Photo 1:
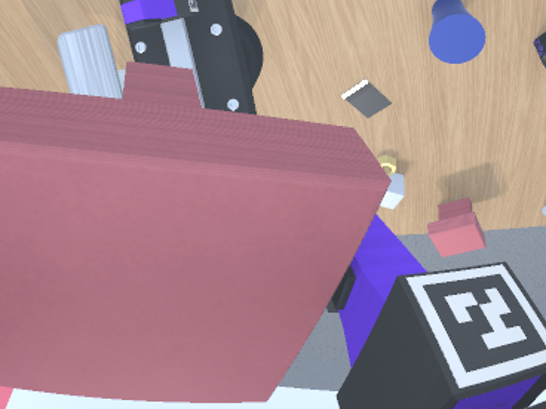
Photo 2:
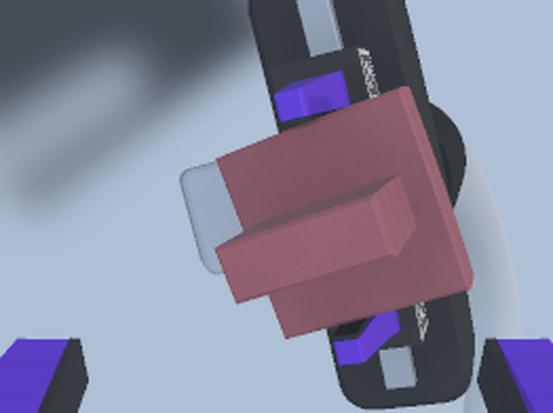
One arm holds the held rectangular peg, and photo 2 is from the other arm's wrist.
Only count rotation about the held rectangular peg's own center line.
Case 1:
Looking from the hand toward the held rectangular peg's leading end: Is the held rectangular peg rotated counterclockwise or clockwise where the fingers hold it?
Clockwise

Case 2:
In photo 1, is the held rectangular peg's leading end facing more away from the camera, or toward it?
Away

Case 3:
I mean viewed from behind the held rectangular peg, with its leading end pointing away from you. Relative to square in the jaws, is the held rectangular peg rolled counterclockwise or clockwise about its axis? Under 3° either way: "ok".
Clockwise

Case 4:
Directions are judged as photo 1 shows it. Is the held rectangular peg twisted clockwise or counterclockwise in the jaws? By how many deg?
Clockwise, 8°

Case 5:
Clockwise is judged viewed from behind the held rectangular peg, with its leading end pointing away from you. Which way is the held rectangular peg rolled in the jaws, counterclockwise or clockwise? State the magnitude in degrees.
Clockwise, 8°
